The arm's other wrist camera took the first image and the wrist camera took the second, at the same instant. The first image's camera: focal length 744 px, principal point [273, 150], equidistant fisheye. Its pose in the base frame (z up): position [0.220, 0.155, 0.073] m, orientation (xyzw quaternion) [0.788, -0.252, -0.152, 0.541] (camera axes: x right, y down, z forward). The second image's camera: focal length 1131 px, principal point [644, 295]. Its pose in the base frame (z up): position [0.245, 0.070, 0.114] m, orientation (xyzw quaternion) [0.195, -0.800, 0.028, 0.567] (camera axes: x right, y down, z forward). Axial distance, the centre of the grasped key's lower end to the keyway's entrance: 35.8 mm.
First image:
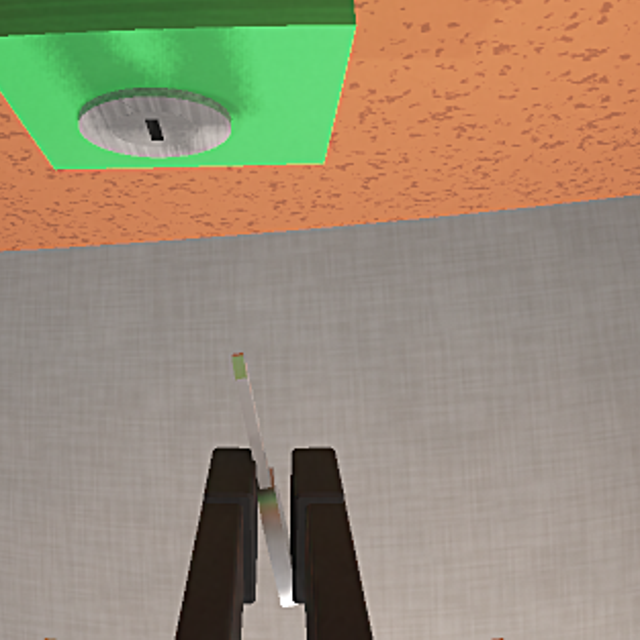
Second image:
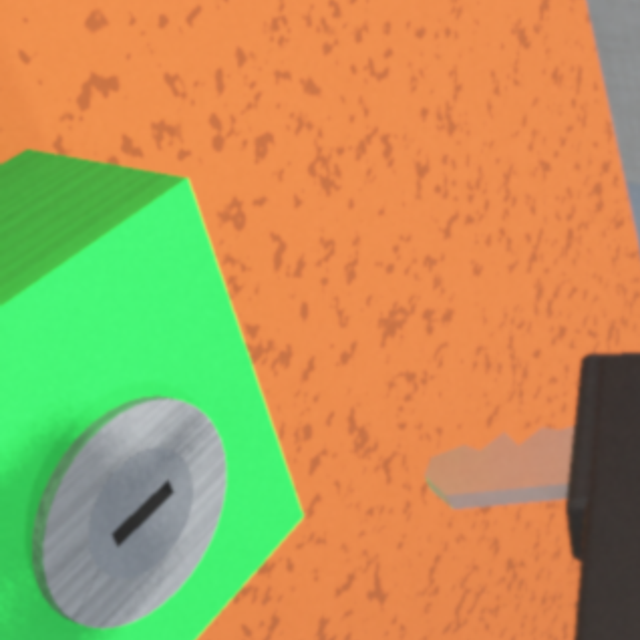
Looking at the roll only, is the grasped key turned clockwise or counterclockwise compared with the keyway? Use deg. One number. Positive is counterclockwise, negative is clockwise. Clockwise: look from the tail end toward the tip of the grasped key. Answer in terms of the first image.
1
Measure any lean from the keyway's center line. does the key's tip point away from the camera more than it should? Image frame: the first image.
no
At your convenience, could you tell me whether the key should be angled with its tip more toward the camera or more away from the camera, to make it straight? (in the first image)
Away
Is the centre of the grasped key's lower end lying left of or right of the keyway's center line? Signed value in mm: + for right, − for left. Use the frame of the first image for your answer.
13.0
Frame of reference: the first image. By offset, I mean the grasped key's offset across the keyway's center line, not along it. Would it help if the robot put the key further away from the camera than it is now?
No
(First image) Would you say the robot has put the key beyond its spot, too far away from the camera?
Yes
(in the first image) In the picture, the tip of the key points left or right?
left
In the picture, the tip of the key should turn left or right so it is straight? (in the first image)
right
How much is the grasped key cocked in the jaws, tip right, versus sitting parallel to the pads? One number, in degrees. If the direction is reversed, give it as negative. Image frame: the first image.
-11
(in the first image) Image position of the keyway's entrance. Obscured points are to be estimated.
[154, 129]
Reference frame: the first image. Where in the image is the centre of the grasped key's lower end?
[237, 354]
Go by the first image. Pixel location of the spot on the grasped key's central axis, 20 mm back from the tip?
[263, 473]
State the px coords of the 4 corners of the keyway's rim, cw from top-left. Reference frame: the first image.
[144, 119], [157, 119], [164, 139], [151, 140]
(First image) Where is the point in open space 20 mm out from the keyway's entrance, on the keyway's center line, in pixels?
[152, 250]
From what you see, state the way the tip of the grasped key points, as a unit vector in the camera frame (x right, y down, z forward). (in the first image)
[-0.20, -0.98, 0.08]
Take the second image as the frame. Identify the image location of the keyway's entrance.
[143, 512]
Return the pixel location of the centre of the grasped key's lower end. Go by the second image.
[430, 473]
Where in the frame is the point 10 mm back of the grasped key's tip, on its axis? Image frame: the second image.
[532, 463]
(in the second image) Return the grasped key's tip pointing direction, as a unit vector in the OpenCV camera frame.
[-0.96, 0.13, 0.23]
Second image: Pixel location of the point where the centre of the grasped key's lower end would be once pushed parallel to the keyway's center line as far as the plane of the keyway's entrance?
[139, 393]
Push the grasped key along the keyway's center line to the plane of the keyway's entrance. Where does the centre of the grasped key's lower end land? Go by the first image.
[233, 140]
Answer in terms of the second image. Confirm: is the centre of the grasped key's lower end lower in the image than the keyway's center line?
no
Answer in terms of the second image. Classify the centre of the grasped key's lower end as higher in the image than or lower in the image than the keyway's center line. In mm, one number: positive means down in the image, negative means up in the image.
-11.6
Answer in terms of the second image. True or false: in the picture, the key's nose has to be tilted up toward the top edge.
True
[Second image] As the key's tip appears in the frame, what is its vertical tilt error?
Tip tilted down
